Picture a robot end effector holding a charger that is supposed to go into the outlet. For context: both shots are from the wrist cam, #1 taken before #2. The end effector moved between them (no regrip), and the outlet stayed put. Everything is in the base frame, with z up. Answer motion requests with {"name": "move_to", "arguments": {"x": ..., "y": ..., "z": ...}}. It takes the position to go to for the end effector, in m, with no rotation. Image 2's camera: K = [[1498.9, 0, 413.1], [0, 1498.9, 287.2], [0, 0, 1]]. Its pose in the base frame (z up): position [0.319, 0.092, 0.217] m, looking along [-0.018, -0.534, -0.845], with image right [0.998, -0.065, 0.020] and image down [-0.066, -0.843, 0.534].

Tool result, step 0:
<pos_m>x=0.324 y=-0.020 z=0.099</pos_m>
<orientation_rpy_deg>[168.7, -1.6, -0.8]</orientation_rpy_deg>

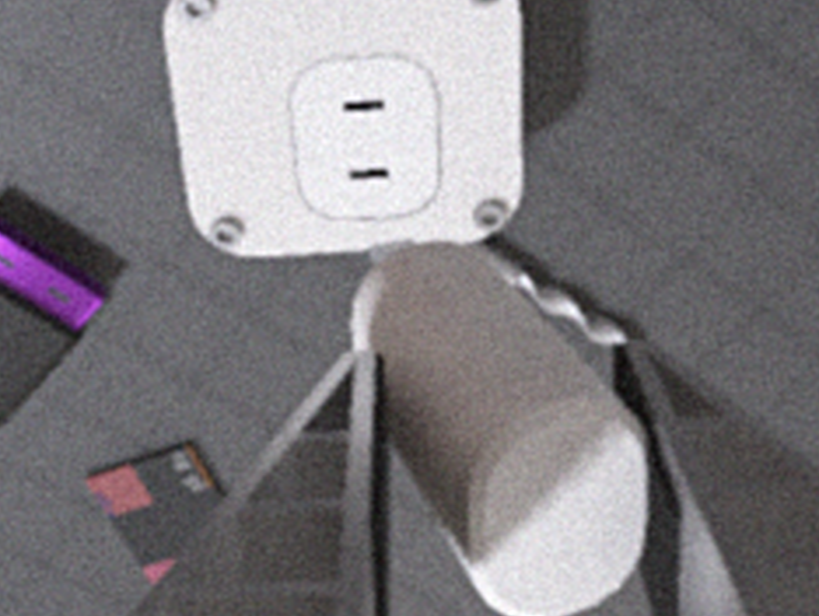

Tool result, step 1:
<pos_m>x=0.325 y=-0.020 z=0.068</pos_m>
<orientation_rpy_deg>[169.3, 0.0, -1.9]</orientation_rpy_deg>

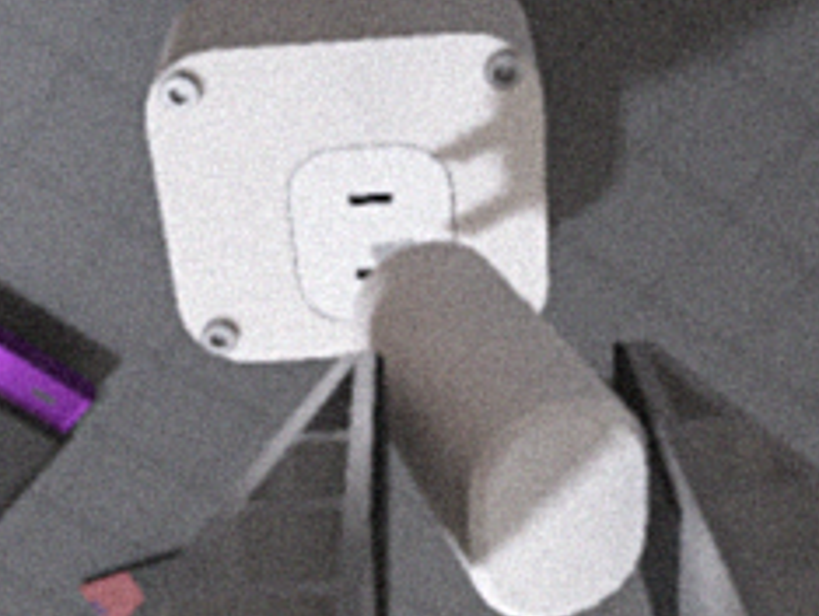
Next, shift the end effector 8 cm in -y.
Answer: {"name": "move_to", "arguments": {"x": 0.325, "y": -0.100, "z": 0.068}}
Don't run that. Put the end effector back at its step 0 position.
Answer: {"name": "move_to", "arguments": {"x": 0.324, "y": -0.020, "z": 0.099}}
